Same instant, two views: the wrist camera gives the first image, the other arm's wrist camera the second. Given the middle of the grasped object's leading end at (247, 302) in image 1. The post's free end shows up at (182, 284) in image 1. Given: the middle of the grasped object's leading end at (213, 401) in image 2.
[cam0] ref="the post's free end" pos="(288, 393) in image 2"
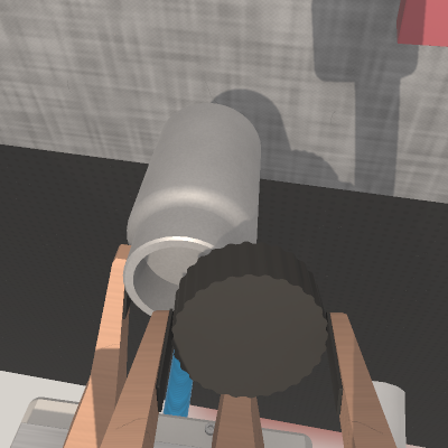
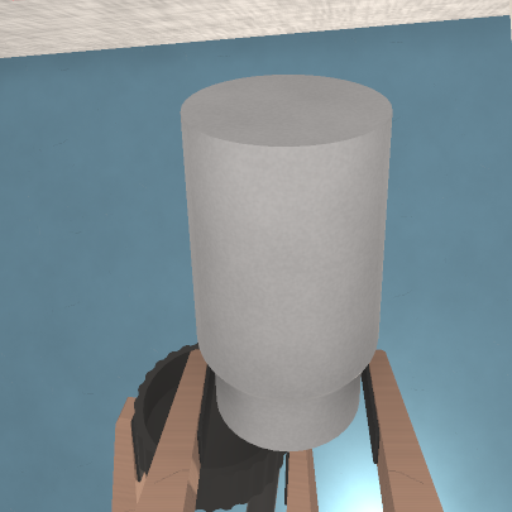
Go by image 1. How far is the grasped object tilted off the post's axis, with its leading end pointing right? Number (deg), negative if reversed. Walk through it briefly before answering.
Leading end at (247, 302)
10 mm back along its center line: (249, 329)
If it were straight, that would be at (245, 332)
The difference has a component of 3.1 px right
At about 3.91 px/mm, that's 3.1 / 3.91 = 0.8 mm
Its tail end leans asin(0.8 / 10) = 5° that way, so its leading end points left
So: -5
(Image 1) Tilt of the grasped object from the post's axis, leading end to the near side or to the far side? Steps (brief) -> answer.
Leading end at (247, 302)
10 mm back along its center line: (249, 329)
If it were straight, that would be at (245, 332)
The difference has a component of 3.4 px to the near side
At about 2.74 px/mm, that's 3.4 / 2.74 = 1.2 mm
Its tail end leans asin(1.2 / 10) = 7° that way, so its leading end points to the far side
So: Far side
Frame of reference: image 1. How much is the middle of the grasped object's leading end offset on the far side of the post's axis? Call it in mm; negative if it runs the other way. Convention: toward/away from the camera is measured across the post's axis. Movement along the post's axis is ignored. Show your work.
Leading end at (247, 302), post at (182, 284)
Gap along the axis ≈ 6.4 mm
Pushed straight on, it lands at (248, 285)
Its miss has a component of 8.4 px to the near side
Scale that way ≈ 2.59 px/mm
Offset = 8.4 / 2.59 = 3.2 mm
So: -3.2
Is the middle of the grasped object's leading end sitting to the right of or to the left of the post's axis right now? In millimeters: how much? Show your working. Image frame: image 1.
Leading end at (247, 302), post at (182, 284)
Gap along the axis ≈ 6.4 mm
Pushed straight on, it lands at (248, 285)
Its miss has a component of 66.1 px right
Scale that way ≈ 3.53 px/mm
Offset = 66.1 / 3.53 = 18.7 mm
So: Right, 18.7 mm
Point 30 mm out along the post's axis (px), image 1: (162, 379)
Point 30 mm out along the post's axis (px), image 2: (288, 482)
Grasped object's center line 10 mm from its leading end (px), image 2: (213, 427)
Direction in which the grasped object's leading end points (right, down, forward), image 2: [0.06, -0.87, -0.49]
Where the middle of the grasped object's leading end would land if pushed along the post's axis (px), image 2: (212, 382)
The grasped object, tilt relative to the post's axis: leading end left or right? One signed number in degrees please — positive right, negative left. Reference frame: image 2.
4
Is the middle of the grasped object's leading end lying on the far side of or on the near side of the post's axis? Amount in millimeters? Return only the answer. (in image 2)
Far side, 5.0 mm
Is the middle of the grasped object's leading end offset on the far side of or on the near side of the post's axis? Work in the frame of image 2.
Far side
